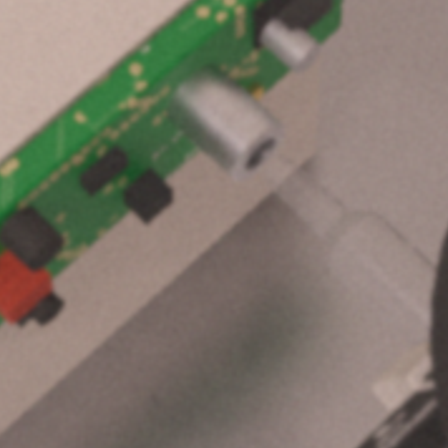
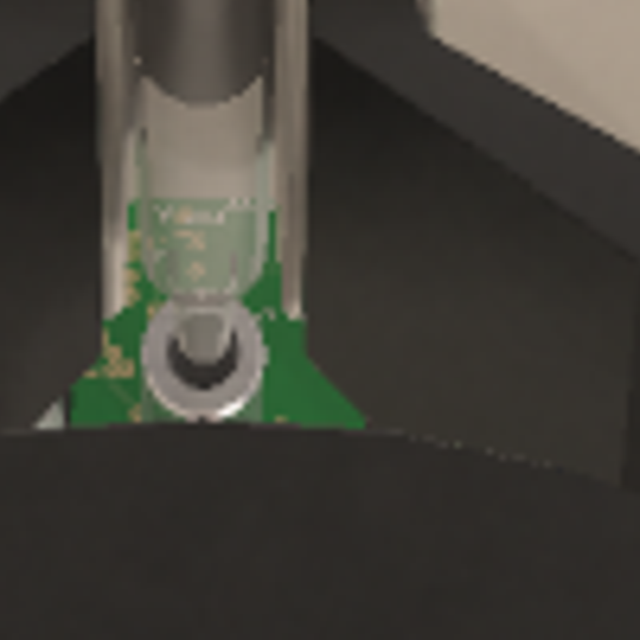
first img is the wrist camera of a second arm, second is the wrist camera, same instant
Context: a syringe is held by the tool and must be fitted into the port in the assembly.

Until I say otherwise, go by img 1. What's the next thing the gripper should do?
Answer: It's lined up and straight, so slide it straight in.
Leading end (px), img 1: (272,166)
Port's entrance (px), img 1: (260,154)
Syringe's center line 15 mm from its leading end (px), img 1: (349,236)
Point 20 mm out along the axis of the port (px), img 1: (362,248)
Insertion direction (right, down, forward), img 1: [-0.69, -0.66, 0.28]
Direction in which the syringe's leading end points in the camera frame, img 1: [-0.69, -0.66, 0.28]
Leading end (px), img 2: (203,334)
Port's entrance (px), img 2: (203,350)
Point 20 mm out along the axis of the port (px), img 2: (203,232)
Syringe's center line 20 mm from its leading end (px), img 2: (203,213)
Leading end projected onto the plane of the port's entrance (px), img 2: (203,347)
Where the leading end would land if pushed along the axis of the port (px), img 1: (260,155)
